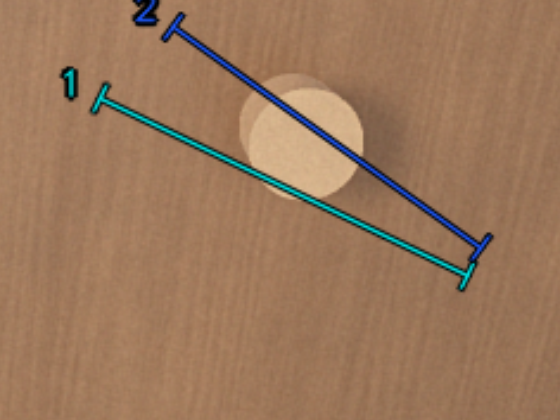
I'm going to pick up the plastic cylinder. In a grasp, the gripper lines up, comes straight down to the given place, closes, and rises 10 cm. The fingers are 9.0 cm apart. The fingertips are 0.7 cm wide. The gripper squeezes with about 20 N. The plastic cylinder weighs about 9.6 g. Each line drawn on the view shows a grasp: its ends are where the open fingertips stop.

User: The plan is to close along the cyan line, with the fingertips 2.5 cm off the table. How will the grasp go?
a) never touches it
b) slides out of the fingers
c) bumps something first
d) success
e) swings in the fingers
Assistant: a
